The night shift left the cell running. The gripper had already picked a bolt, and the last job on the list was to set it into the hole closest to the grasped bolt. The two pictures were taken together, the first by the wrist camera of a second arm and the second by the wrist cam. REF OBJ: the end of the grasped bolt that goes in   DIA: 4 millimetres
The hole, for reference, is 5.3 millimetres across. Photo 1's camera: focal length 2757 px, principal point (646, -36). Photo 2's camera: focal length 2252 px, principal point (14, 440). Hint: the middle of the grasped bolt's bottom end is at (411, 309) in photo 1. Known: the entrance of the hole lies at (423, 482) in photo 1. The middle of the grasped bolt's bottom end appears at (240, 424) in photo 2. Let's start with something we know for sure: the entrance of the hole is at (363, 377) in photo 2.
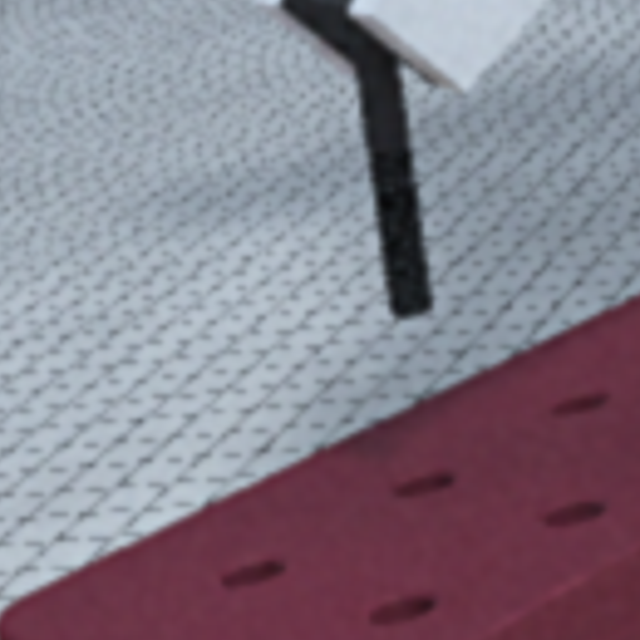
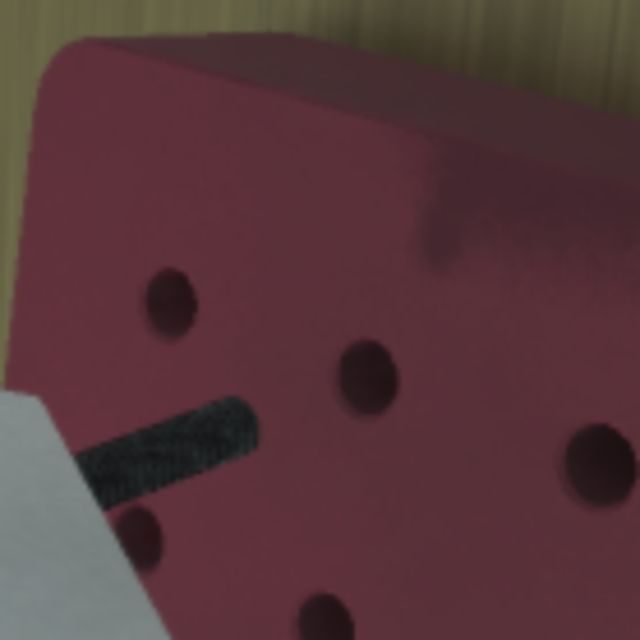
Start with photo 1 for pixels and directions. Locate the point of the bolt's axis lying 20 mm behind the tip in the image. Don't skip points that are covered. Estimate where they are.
(380, 91)

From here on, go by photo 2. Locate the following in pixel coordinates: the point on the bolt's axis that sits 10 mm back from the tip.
(122, 470)

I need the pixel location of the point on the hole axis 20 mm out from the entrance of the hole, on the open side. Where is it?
(159, 418)

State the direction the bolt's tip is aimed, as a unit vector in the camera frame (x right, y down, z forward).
[0.77, -0.28, 0.57]

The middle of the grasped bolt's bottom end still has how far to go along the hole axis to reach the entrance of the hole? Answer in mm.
14.9 mm

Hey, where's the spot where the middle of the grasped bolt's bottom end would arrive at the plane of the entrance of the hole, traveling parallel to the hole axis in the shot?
(389, 393)

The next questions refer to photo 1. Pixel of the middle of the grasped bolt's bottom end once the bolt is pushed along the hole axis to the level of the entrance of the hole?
(446, 472)

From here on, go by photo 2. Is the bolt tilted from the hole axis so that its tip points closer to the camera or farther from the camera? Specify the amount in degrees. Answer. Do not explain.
closer, 6°

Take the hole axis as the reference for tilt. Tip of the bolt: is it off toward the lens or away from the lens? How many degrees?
Toward the lens, 6°

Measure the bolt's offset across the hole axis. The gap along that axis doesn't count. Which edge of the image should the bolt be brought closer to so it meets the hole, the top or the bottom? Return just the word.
top

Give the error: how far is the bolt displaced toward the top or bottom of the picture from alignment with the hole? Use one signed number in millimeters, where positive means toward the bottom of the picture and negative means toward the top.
+1.4 mm

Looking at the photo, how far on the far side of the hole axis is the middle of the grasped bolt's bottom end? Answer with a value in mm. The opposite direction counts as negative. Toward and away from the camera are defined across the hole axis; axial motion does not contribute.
-1.9

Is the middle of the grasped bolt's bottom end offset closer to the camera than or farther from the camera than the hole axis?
closer

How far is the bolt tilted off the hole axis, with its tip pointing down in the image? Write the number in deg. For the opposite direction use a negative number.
-7

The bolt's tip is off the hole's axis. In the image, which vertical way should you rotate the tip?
Down
